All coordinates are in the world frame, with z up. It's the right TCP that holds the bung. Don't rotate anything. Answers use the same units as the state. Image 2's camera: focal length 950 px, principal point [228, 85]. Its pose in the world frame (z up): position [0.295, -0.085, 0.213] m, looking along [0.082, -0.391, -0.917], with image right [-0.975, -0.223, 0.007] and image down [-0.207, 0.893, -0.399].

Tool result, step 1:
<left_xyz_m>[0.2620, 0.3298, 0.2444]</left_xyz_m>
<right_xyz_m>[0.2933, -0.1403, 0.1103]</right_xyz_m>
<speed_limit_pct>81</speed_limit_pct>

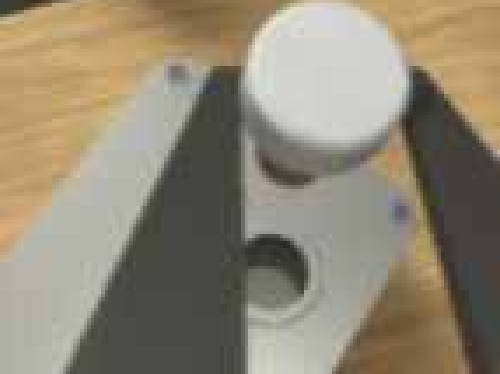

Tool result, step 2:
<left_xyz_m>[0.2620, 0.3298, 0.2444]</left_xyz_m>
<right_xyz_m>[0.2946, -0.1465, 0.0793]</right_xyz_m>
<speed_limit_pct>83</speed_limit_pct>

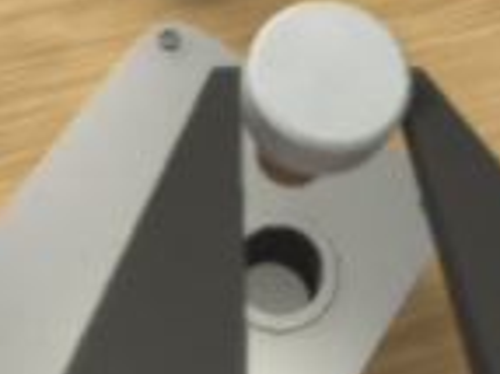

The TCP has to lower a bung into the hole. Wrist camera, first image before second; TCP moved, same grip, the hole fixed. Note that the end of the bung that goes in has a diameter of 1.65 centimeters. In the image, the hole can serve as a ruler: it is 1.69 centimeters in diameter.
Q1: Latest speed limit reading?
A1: 83%

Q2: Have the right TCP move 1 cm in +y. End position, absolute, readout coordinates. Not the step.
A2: [0.2946, -0.1365, 0.0793]
